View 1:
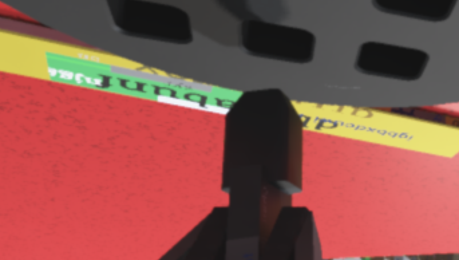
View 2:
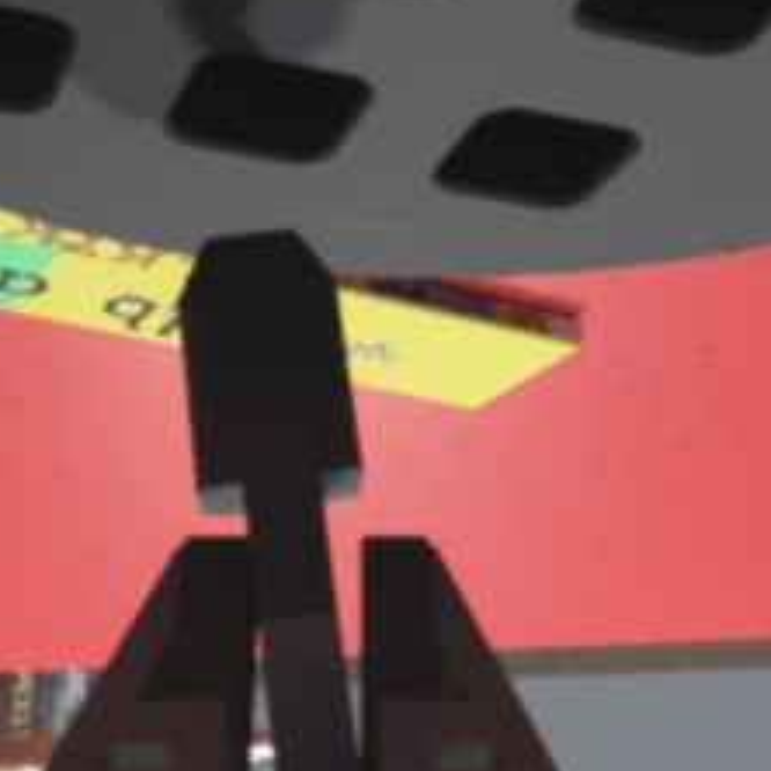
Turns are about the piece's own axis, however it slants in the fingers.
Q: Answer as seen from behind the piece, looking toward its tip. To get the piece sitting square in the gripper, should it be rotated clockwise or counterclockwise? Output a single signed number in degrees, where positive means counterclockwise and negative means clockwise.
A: +1.4
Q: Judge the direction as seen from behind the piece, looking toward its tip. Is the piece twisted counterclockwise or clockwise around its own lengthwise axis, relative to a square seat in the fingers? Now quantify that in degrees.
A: 1.4° clockwise
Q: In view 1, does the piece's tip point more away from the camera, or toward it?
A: away
